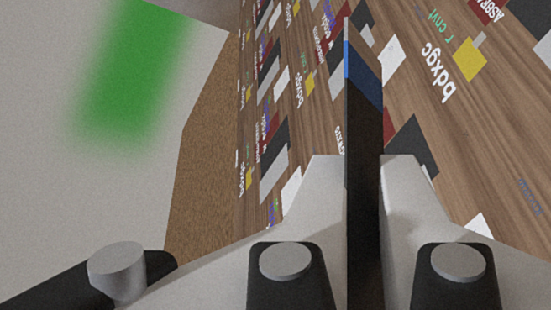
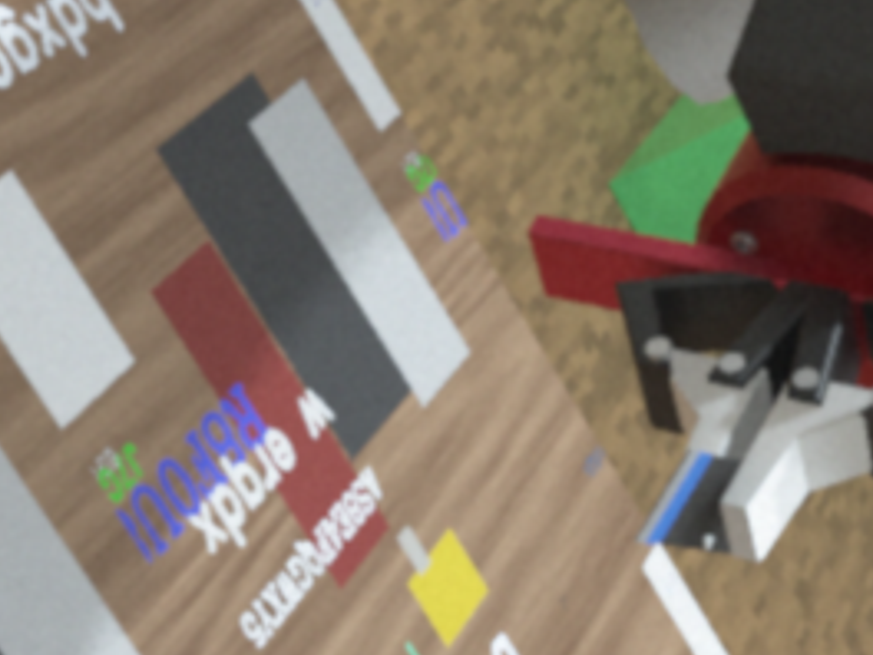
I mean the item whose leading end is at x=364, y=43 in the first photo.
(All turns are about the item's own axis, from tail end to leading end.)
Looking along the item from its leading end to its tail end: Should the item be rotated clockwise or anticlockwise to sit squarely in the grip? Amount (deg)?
Anticlockwise, 19°

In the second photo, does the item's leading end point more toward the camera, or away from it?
Toward

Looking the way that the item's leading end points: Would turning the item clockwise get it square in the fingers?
Yes

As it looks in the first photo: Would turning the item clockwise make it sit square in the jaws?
Yes

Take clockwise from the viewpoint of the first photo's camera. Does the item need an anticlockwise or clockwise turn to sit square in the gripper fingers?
Clockwise
